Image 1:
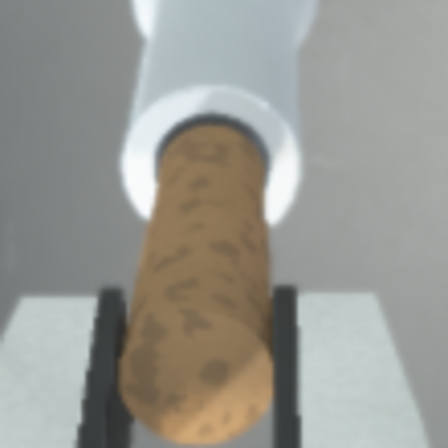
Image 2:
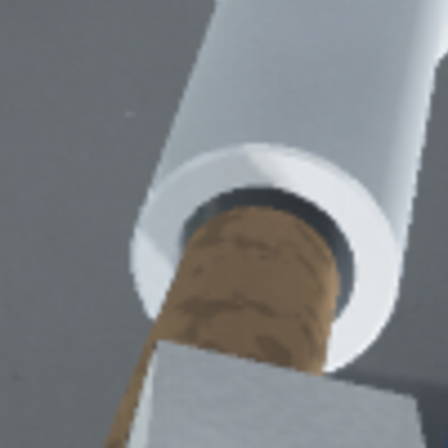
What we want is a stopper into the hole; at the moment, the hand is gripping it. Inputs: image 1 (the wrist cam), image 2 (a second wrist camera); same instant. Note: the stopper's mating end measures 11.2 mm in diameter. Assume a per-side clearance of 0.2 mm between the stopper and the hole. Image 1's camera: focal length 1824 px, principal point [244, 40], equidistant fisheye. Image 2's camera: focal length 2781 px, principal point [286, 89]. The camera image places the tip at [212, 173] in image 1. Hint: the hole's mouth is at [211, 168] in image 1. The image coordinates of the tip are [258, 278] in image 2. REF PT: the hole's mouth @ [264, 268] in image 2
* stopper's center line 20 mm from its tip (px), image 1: [205, 267]
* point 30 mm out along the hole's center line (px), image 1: [200, 317]
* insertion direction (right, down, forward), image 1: [0.02, -0.34, 0.94]
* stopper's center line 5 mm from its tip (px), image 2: [247, 317]
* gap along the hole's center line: 1.6 mm
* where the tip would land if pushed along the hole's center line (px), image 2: [262, 266]
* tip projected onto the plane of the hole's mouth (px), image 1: [212, 166]
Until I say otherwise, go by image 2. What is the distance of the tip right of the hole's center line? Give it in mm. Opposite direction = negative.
-0.1
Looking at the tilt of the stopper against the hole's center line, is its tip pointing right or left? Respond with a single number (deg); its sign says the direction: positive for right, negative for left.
0
